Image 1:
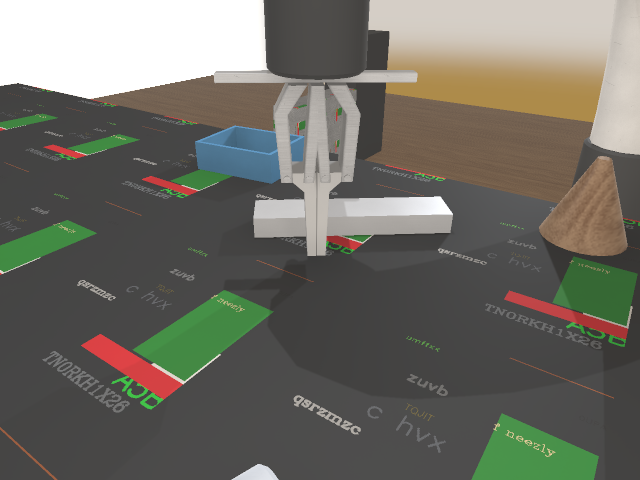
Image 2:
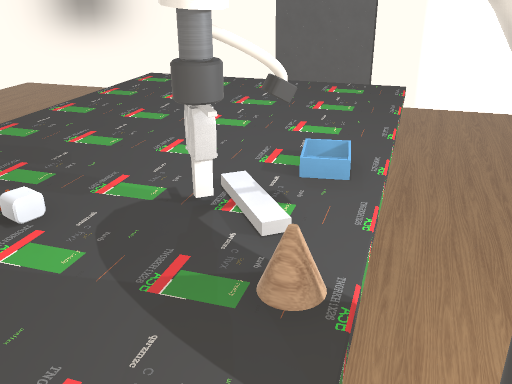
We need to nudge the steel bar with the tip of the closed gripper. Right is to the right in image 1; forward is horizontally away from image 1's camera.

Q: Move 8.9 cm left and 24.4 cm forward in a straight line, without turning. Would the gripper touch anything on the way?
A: Yes.
